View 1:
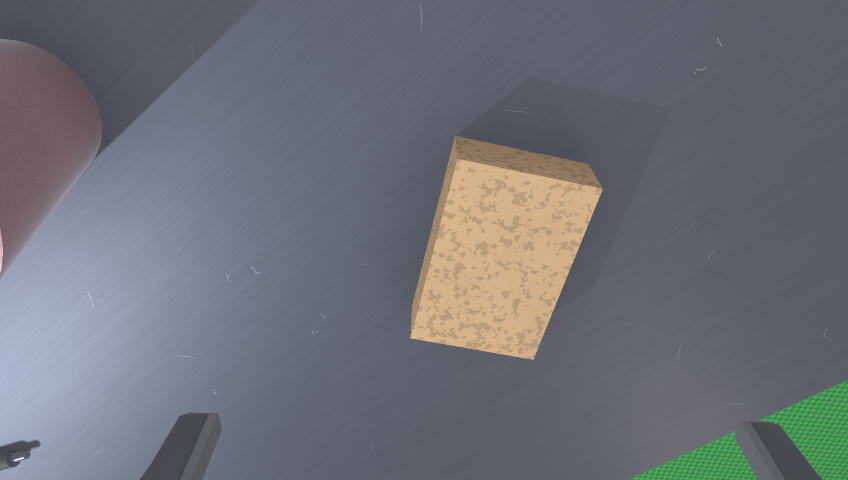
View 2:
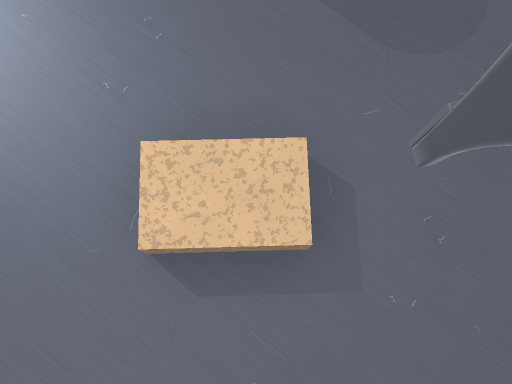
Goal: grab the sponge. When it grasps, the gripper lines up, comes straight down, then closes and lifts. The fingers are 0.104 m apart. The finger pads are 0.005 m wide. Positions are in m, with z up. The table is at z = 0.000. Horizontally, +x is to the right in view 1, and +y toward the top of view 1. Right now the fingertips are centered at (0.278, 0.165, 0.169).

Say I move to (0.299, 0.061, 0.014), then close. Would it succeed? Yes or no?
No

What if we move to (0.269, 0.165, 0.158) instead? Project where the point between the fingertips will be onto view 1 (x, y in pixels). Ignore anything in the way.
(434, 386)

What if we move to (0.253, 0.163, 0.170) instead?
(354, 430)

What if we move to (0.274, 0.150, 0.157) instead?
(453, 428)

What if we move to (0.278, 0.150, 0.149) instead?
(469, 400)

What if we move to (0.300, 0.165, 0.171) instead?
(588, 431)

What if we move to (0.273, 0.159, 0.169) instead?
(451, 442)

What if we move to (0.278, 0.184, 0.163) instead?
(480, 329)
